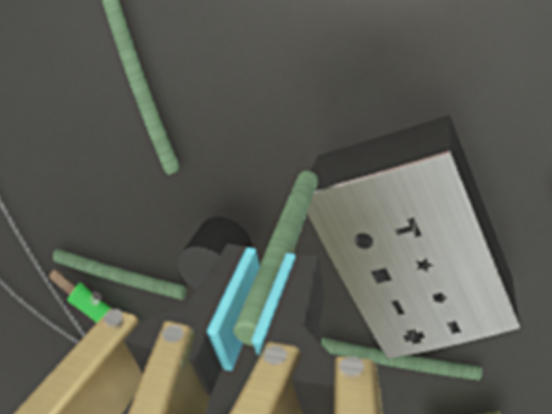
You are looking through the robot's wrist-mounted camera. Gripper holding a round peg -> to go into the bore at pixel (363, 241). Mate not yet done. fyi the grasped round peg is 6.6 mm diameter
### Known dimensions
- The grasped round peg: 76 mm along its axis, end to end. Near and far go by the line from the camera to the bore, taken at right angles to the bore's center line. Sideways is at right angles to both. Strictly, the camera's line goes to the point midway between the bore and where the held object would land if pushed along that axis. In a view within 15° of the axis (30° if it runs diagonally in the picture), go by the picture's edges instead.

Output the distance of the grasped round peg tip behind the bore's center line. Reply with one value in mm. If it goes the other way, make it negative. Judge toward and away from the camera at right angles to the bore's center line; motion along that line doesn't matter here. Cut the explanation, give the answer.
-17.2

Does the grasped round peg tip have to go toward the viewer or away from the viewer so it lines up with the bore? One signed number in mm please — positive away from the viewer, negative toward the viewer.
17.2

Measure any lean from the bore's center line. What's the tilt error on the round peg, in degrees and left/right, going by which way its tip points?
2° left

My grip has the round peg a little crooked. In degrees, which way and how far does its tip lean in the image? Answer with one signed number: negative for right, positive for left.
2°
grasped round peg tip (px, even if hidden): [308, 179]
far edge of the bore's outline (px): [360, 248]
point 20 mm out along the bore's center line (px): [355, 275]
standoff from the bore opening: 2.3 mm
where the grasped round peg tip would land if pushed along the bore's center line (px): [309, 176]
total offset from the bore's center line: 29.9 mm
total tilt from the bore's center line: 3°
